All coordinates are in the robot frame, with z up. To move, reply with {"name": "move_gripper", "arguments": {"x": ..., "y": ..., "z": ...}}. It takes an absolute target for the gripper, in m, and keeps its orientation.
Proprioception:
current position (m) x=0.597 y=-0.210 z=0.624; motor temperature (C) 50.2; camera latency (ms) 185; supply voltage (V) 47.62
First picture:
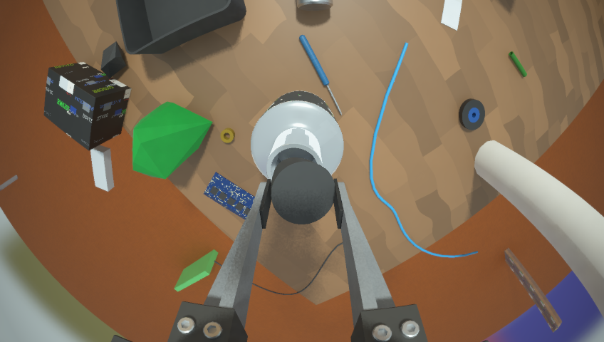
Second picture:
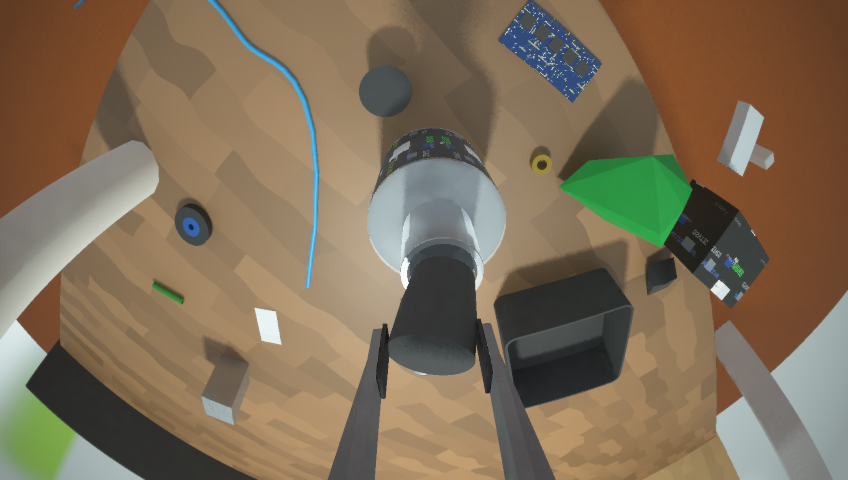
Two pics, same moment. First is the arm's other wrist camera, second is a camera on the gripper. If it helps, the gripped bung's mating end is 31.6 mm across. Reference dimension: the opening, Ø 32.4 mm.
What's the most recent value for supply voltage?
47.62 V

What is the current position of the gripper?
x=0.597 y=-0.210 z=0.624

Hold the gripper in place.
{"name": "move_gripper", "arguments": {"x": 0.597, "y": -0.210, "z": 0.624}}
